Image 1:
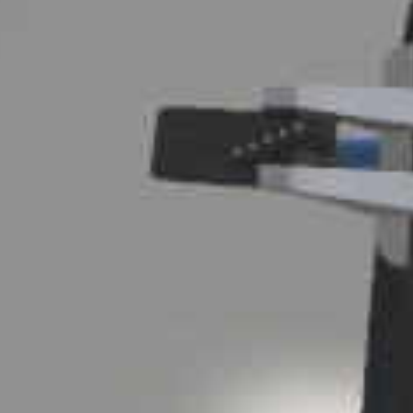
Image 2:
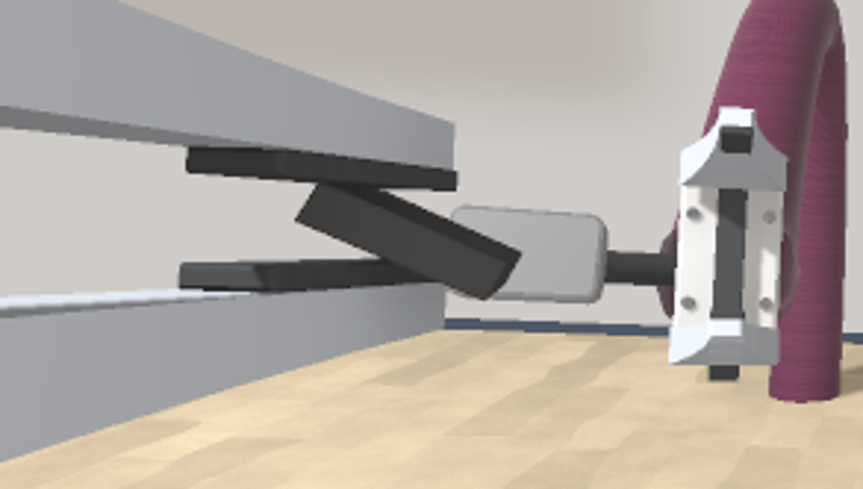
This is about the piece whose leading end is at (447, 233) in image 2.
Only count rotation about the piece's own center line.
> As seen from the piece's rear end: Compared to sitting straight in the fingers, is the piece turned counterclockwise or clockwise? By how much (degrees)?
25 degrees clockwise
